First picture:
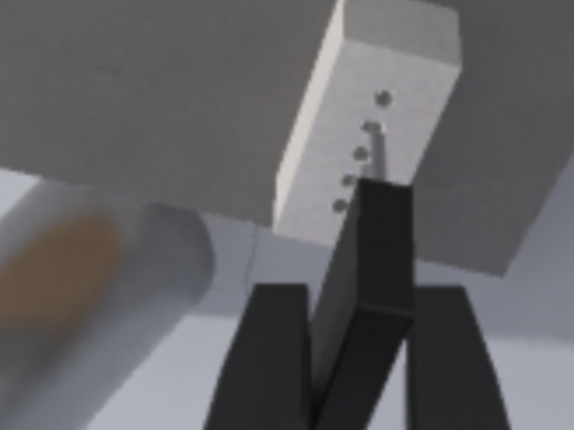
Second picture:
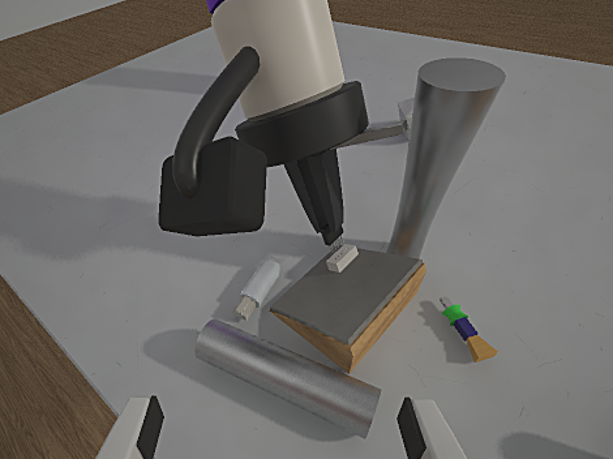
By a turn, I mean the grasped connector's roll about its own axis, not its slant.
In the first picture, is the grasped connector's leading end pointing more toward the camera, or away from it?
Away
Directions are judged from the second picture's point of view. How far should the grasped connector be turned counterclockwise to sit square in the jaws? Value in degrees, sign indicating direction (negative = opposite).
13
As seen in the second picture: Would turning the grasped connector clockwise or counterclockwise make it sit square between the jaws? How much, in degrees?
Counterclockwise, 13 degrees
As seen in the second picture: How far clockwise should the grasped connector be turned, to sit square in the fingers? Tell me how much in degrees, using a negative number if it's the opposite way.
-13
